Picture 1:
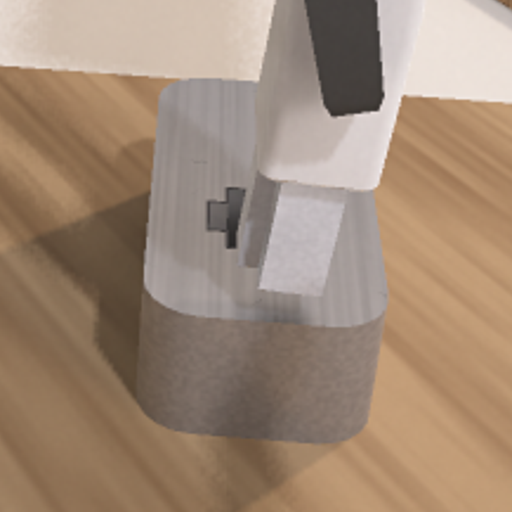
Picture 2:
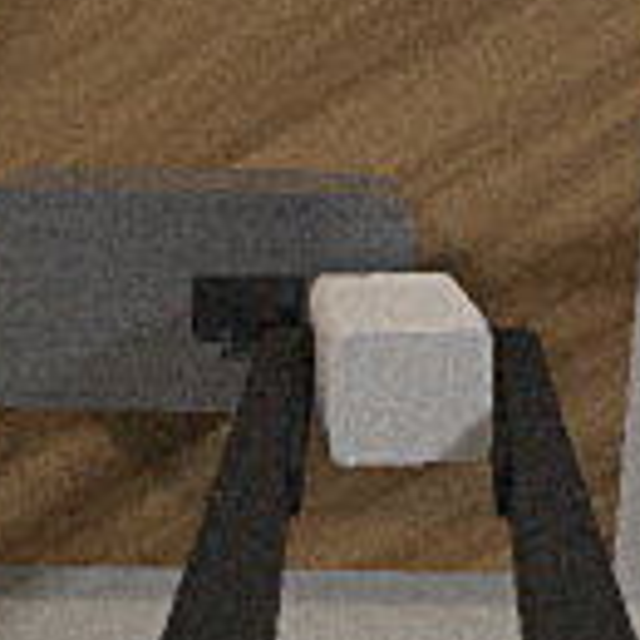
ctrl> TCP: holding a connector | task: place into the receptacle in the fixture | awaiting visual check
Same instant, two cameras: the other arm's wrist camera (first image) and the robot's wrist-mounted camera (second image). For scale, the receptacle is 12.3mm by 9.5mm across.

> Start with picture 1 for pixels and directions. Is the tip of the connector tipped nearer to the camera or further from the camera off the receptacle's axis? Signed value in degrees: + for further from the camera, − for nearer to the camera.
5

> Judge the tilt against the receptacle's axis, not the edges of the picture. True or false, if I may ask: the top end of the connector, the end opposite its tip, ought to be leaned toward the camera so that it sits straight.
False

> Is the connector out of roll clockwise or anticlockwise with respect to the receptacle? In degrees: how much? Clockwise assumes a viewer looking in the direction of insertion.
1° anticlockwise

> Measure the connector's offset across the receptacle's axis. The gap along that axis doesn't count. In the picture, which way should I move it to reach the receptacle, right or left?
left

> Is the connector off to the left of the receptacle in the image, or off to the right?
It's off to the right.

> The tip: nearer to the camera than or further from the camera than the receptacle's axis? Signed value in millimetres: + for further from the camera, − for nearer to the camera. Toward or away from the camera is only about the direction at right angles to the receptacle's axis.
-14.6

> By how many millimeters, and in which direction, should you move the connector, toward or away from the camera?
14.6 mm away from the camera
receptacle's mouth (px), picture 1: [259, 219]
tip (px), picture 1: [287, 258]
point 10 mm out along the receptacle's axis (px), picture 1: [268, 145]
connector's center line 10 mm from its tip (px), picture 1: [304, 184]
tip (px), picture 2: [372, 302]
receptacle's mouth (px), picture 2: [247, 308]
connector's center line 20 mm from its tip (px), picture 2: [388, 342]
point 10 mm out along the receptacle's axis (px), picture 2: [237, 333]
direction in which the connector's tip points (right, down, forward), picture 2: [-0.10, -0.26, 0.96]
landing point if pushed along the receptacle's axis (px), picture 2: [372, 291]
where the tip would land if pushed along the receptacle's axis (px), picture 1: [283, 296]

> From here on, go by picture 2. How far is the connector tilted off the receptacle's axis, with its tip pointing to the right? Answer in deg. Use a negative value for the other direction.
-4

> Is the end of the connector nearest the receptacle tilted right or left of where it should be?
left

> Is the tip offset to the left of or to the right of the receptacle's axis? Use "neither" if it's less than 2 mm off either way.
right
